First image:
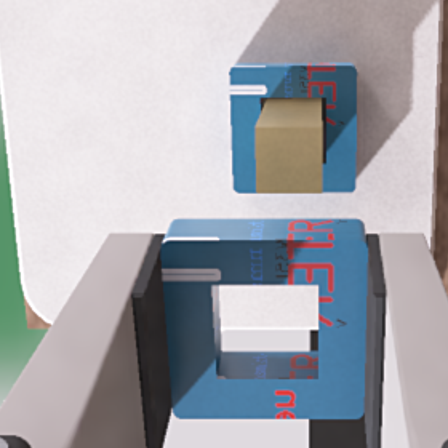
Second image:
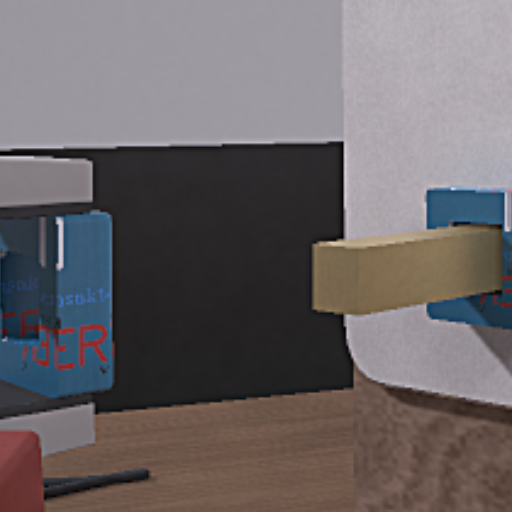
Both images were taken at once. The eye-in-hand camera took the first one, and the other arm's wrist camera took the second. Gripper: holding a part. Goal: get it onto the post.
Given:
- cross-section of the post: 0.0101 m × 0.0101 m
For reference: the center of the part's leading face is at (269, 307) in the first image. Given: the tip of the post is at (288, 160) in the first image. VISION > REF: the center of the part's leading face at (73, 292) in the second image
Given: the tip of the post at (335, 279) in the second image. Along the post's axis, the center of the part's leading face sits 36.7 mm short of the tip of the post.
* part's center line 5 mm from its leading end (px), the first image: (267, 324)
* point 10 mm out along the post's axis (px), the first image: (286, 172)
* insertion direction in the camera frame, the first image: [0.00, -0.34, 0.94]
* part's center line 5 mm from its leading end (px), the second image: (36, 296)
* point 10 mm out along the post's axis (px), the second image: (283, 287)
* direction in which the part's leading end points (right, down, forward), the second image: [0.71, -0.01, 0.70]
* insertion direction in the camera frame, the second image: [0.63, -0.01, 0.78]
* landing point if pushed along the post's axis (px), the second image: (285, 263)
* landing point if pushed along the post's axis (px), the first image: (280, 234)
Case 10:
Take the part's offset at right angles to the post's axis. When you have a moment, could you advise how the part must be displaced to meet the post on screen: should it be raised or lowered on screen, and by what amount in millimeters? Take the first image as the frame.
Raised, 11.4 mm
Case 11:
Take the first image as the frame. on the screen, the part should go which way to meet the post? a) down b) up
b
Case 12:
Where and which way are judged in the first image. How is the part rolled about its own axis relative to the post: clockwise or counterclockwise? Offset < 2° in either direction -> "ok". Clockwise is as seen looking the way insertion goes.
ok
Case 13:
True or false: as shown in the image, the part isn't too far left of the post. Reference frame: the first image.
False
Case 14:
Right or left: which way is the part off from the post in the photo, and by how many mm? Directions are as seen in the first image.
Left, 1.5 mm
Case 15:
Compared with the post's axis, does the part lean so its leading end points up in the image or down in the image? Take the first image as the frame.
up
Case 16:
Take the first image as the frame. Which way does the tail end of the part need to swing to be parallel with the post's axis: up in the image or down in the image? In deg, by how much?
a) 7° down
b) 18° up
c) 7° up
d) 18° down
c
